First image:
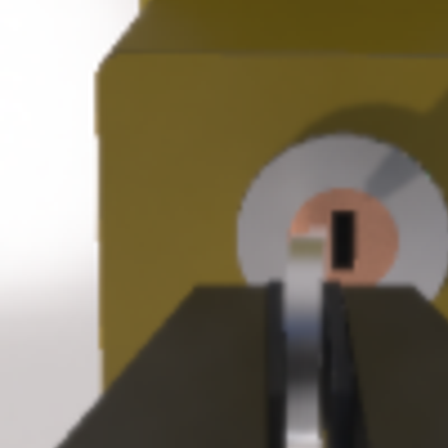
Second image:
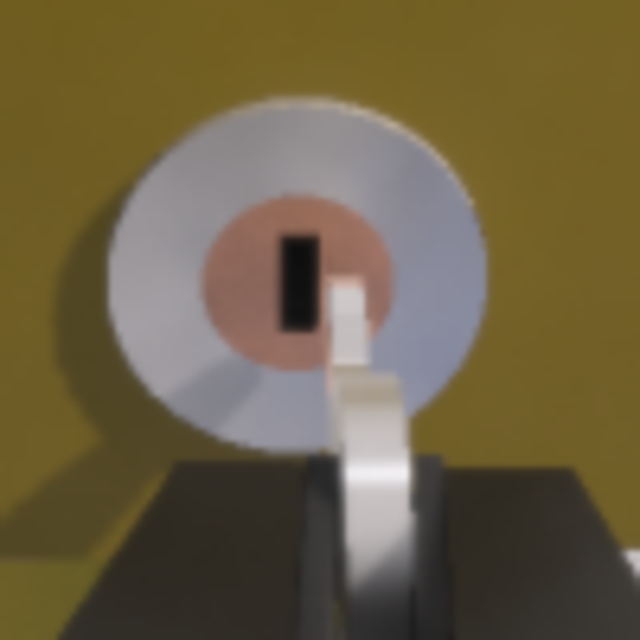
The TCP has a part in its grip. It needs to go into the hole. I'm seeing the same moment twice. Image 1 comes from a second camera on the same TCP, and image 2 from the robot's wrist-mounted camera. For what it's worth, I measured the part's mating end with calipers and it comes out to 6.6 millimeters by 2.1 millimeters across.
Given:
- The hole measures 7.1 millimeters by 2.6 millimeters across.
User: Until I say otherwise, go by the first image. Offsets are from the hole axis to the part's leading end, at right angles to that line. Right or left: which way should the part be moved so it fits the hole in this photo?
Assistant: right
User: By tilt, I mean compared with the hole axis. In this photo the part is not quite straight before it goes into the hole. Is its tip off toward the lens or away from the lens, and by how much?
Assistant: Away from the lens, 2°
